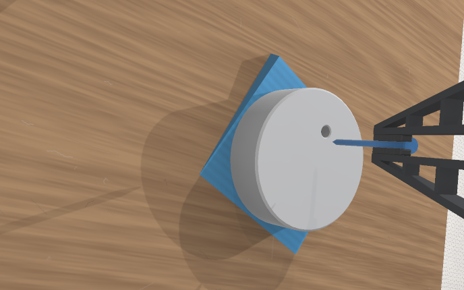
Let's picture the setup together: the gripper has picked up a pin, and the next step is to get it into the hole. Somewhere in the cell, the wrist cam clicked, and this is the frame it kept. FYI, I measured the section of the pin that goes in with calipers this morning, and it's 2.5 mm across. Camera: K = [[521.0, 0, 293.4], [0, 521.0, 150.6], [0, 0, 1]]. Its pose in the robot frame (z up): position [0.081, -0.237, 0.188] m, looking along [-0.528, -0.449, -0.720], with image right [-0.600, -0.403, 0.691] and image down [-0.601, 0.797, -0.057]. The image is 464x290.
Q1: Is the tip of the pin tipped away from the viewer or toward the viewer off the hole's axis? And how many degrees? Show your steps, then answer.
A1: Tip at (332, 141)
50 mm back along its center line: (403, 145)
If it were straight, that would be at (429, 146)
The difference has a component of 22.2 px toward the viewer
At about 1.76 px/mm, that's 22.2 / 1.76 = 12.6 mm
Its rear end leans asin(12.6 / 50) = 15° that way, so its tip points away from the viewer
Answer: Away, 15°

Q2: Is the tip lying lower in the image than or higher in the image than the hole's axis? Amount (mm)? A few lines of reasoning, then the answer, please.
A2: Tip at (332, 141), hole at (326, 131)
Gap along the axis ≈ 12.9 mm
Pushed straight in, it lands at (313, 141)
Its miss has a component of 9.7 px toward the bottom of the picture
Scale that way ≈ 2.19 px/mm
Offset = 9.7 / 2.19 = 4.4 mm
Answer: Lower, 4.4 mm

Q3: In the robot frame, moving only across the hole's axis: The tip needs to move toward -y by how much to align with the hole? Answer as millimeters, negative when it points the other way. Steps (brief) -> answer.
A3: Move toward the bottom of the picture ≈ -4.4 mm, along [-0.60, 0.80, -0.10]
Move away from the viewer ≈ 7.8 mm, along [-0.80, -0.59, 0.08]
y: -4.4 × 0.8 + 7.8 × -0.59 = -8.1 mm
Answer: 8.1

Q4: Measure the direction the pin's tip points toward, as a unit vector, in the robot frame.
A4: [-0.20, -0.27, -0.94]

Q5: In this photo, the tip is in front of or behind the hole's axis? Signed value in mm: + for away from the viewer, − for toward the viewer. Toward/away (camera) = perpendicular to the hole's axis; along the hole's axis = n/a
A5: -7.8

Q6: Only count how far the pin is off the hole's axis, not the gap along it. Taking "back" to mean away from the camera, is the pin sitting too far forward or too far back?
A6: too far forward

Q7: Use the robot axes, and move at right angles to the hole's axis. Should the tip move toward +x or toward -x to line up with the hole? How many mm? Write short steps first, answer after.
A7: Move toward the bottom of the picture ≈ -4.4 mm, along [-0.60, 0.80, -0.10]
Move away from the viewer ≈ 7.8 mm, along [-0.80, -0.59, 0.08]
x: -4.4 × -0.6 + 7.8 × -0.8 = -3.6 mm
Answer: -x, 3.6 mm

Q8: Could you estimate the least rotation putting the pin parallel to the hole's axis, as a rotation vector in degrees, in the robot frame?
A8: [9, -12, 1]
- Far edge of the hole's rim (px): (330, 131)
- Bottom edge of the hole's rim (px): (326, 137)
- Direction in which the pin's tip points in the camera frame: [-0.42, -0.04, 0.91]
